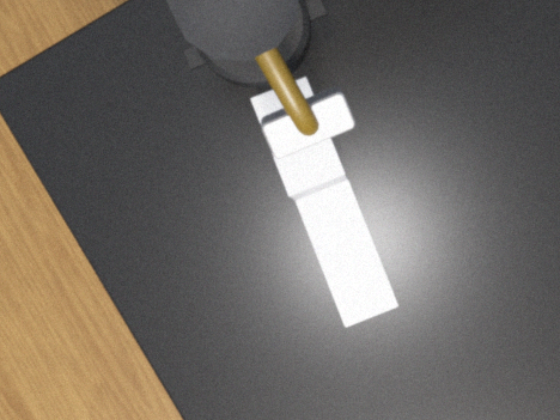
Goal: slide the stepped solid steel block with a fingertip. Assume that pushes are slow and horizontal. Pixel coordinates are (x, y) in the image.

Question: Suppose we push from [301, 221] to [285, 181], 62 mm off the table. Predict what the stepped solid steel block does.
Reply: It slides, and turns clockwise by about 5° (seen from above).
